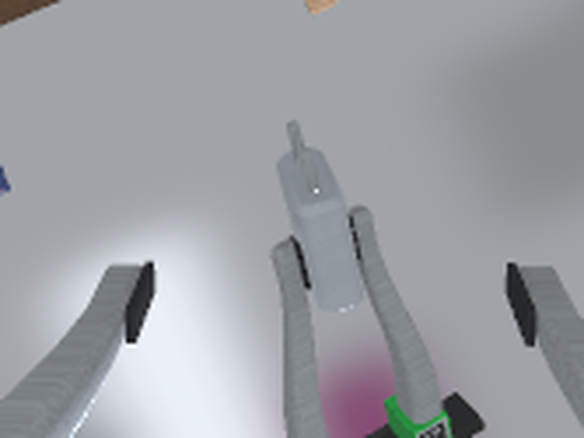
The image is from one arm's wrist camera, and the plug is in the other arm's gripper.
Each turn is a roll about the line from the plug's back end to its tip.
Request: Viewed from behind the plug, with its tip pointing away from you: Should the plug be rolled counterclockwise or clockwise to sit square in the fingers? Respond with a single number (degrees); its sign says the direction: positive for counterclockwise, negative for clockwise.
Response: -14.3
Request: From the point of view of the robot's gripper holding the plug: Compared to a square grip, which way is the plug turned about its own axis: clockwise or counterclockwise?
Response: counterclockwise
